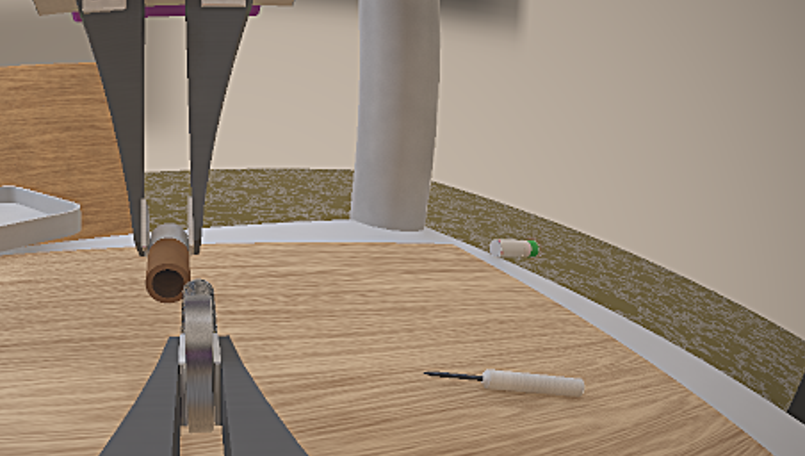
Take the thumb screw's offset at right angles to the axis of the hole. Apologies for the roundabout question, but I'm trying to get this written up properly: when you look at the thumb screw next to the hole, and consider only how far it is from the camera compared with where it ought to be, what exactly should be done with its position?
Move it closer to the camera
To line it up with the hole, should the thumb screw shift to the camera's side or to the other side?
the camera's side
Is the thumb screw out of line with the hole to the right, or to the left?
right
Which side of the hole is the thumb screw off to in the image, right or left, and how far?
Right, 9.3 mm
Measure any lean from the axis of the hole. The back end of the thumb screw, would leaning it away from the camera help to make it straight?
Yes
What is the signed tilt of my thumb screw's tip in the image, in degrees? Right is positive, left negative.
2°
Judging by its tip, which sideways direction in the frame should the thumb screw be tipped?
Left
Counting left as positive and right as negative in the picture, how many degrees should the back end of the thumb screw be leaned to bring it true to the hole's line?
-2°
